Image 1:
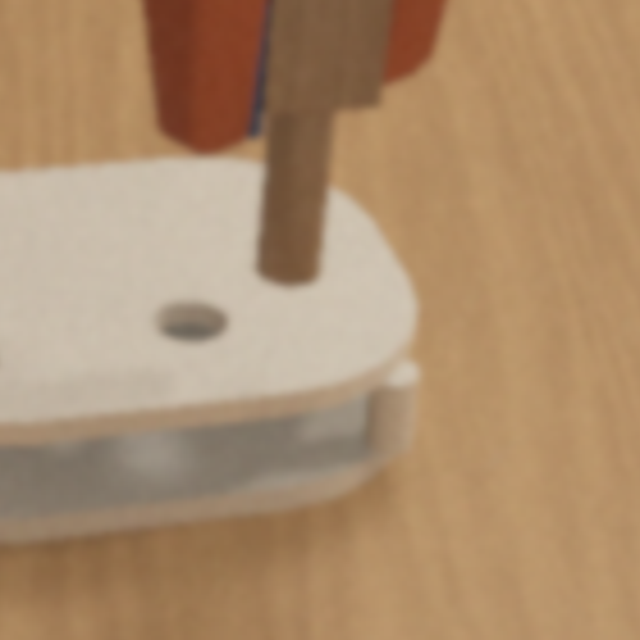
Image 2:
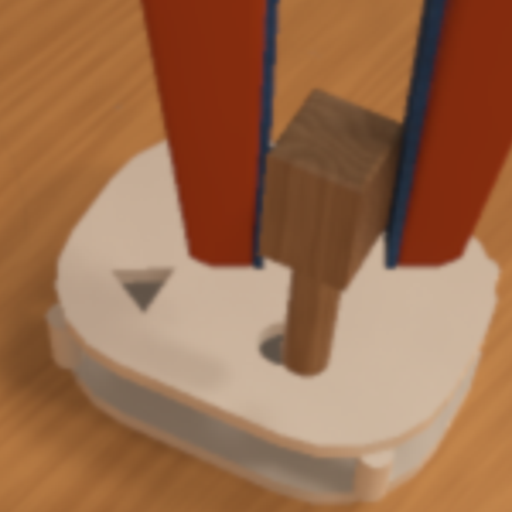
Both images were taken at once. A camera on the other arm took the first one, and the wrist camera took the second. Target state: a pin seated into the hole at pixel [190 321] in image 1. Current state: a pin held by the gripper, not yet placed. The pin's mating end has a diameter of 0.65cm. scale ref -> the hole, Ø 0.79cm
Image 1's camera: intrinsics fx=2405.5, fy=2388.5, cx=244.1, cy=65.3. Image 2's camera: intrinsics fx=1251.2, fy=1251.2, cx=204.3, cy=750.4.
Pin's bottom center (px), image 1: (287, 270)
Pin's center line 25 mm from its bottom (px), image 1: (309, 38)
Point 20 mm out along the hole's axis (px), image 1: (199, 149)
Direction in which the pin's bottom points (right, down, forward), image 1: [-0.07, 0.90, 0.43]
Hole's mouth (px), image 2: (284, 343)
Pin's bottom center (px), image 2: (305, 357)
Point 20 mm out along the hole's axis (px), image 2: (293, 238)
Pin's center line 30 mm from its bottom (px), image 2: (332, 175)
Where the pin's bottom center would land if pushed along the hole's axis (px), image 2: (300, 408)
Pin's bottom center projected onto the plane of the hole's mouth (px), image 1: (281, 362)
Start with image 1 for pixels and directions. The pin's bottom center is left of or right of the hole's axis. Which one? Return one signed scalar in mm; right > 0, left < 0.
9
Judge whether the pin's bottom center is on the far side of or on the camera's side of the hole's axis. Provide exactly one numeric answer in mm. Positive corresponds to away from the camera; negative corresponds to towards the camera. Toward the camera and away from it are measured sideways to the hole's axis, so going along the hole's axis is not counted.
-7
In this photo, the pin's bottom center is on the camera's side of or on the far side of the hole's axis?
Camera's side
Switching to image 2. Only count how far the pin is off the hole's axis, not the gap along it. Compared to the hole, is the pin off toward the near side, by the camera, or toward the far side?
Toward the near side, 11 mm.
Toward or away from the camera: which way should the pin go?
Away from the camera
